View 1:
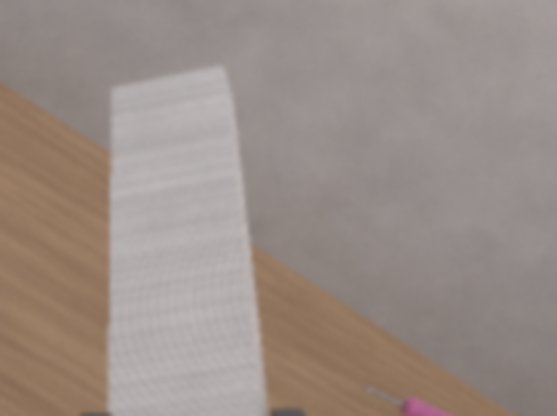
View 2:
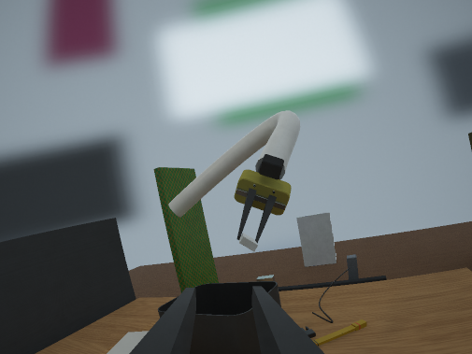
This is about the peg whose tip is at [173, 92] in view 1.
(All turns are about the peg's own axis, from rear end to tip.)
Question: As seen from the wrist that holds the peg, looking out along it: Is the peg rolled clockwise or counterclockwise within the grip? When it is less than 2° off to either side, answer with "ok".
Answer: Counterclockwise
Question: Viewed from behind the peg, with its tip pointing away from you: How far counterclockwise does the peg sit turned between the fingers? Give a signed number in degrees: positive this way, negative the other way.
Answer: 12
